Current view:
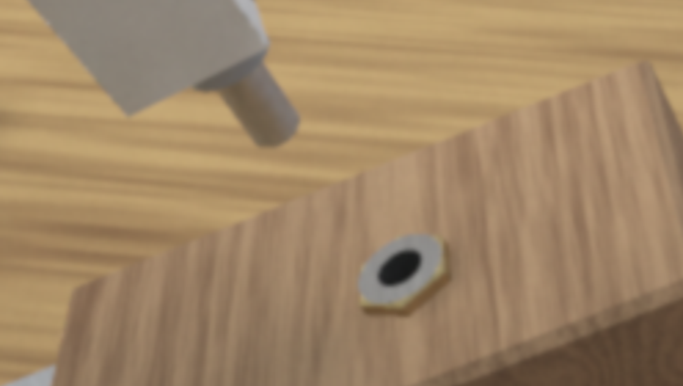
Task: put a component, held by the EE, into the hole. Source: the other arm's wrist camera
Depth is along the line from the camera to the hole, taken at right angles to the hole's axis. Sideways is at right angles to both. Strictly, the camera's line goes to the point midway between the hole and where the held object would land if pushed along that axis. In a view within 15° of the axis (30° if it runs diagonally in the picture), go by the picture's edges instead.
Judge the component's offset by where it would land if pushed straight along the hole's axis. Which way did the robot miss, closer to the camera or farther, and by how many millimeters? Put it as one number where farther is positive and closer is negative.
-3.9 mm
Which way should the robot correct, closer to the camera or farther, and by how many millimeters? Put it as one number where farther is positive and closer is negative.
+3.9 mm
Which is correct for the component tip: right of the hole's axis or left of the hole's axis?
left
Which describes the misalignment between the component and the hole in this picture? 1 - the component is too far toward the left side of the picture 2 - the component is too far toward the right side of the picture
1
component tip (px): (280, 134)
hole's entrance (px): (399, 268)
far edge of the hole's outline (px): (391, 256)
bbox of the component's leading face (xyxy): [263, 121, 296, 147]
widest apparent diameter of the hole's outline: 50 px
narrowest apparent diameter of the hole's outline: 30 px
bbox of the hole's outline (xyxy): [377, 249, 422, 286]
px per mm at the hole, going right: 8.6
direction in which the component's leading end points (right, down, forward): [0.30, 0.70, 0.65]
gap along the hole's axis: 26.8 mm
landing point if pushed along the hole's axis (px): (395, 295)
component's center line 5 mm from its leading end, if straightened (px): (256, 100)
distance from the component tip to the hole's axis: 4.5 mm
